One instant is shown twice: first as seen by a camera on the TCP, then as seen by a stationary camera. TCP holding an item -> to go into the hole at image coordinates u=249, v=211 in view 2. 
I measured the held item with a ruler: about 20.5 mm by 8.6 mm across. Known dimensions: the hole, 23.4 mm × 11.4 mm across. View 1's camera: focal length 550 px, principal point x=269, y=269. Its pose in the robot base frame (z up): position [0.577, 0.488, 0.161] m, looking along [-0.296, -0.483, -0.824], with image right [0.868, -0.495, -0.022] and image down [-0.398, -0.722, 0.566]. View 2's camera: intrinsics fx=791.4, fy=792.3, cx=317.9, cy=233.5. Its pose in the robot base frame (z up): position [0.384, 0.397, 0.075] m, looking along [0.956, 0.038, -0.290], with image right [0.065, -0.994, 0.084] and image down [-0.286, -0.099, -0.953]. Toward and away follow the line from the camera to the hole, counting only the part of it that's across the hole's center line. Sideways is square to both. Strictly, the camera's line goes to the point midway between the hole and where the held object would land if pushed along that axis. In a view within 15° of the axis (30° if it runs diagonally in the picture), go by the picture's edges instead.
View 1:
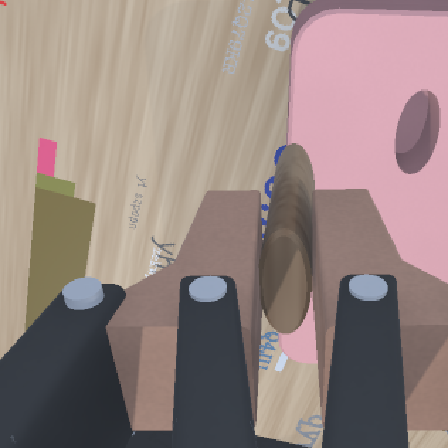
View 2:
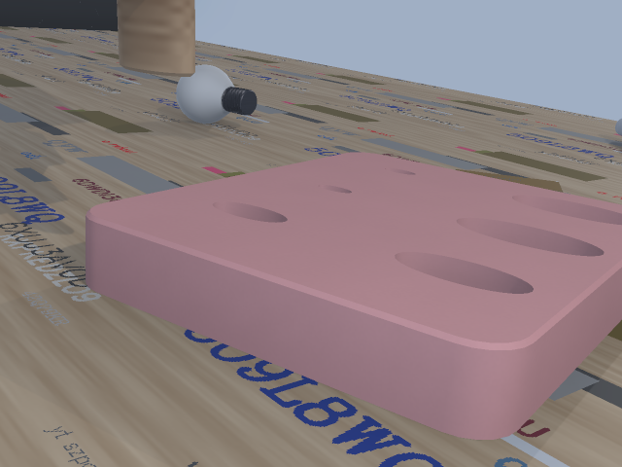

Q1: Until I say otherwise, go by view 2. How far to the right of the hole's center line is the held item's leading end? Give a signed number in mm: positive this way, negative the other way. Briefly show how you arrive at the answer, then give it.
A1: Tip at x=156, y=71, hole at x=249, y=211
Gap along the axis ≈ 37.1 mm
Pushed straight in, it lands at x=152, y=235
Its miss has a component of 95.1 px to the left
Scale that way ≈ 4.11 px/mm
Offset = 95.1 / 4.11 = 23.1 mm
Final answer: -23.1
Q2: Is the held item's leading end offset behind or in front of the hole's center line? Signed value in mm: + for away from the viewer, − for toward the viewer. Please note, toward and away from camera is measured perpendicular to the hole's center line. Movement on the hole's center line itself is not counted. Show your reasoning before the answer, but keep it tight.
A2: View 2: tip at x=156, y=71, hole at x=249, y=211
View 1: tip at x=294, y=188, hole at x=417, y=133
Let g be the gap along the axis, d the offset away from view 2's camera, and s the offset to the right in view 2
s ≈ -23.1 mm
In view 2 it looks 28.8 mm out along the axis: 0.96 g + 0.27 d + 0.02 s = 28.8
In view 1 it looks -26.6 mm across the axis (right is positive): 0.99 d + 0.11 s = -26.6
Solving: g = 37.3 mm, d = -24.3 mm
Final answer: -24.3
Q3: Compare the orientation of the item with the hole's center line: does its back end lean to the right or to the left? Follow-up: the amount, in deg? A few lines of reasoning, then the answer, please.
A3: Tip at x=156, y=71
10 mm back along its center line: x=155, y=23
If it were straight, that would be at x=157, y=23
The difference has a component of 2.1 px to the left
At about 4.83 px/mm, that's 2.1 / 4.83 = 0.4 mm
Its back end leans asin(0.4 / 10) = 2° that way, so its tip points to the right
Final answer: 2° left
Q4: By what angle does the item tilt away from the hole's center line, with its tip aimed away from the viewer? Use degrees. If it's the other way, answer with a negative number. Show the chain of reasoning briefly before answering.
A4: If it were straight, the item would be seen about 84° from end-on
It's seen about 82° from end-on
Its back end leans 84 - 82 = 2° toward the viewer, so its tip points away from the viewer
Final answer: 2
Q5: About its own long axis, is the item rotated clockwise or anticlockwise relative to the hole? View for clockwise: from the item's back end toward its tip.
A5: anticlockwise
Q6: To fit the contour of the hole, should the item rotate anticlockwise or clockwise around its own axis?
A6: clockwise
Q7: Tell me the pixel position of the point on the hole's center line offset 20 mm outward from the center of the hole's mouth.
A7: x=253, y=136
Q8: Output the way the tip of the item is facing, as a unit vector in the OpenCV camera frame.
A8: [-0.05, 0.94, 0.33]
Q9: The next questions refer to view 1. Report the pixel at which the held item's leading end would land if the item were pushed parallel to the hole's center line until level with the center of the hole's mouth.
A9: x=292, y=126
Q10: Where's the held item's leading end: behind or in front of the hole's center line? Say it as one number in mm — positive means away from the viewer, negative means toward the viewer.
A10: -13.5
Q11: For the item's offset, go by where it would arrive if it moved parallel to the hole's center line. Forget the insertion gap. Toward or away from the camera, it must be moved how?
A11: Away from the camera
